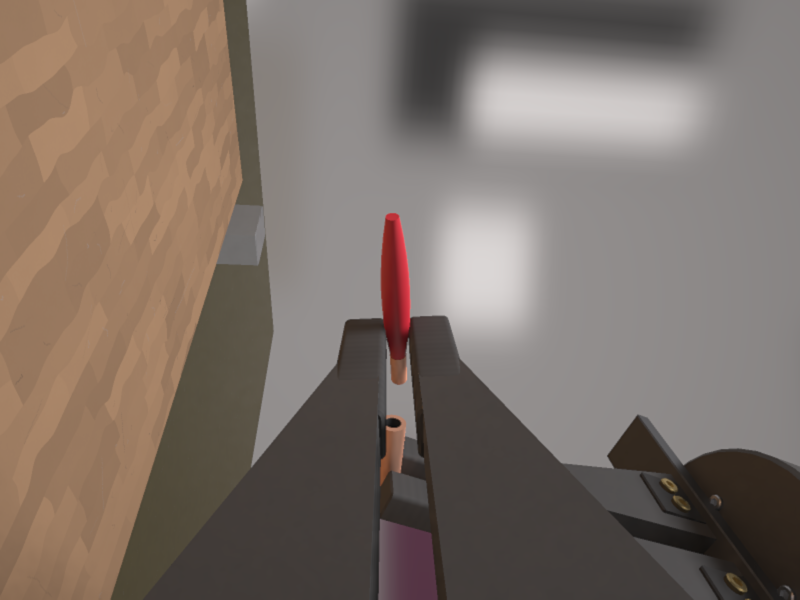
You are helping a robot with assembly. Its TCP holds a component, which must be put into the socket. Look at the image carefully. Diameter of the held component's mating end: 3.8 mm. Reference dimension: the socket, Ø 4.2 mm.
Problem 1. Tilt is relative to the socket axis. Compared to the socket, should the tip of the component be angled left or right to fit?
Left.
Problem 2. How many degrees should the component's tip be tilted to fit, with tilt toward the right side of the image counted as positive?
-6°
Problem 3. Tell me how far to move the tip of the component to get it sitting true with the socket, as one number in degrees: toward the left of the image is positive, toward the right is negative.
6°
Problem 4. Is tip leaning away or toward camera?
away
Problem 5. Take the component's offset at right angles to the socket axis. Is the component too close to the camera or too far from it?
Too close
